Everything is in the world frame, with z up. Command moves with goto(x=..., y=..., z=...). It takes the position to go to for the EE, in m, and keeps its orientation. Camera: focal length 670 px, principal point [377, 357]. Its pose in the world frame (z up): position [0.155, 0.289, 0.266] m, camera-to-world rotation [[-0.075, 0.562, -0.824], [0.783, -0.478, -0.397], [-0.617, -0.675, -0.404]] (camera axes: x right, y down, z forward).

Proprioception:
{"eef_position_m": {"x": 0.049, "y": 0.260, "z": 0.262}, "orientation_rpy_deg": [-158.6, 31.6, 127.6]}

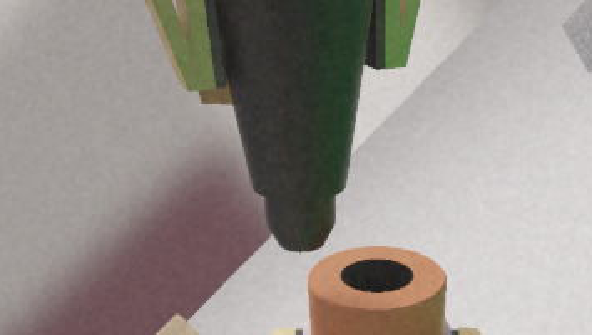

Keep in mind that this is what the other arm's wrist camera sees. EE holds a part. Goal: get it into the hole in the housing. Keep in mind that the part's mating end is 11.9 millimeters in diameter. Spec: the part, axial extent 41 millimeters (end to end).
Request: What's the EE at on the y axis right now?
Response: 0.260

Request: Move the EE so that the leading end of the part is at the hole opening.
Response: goto(x=0.045, y=0.265, z=0.248)
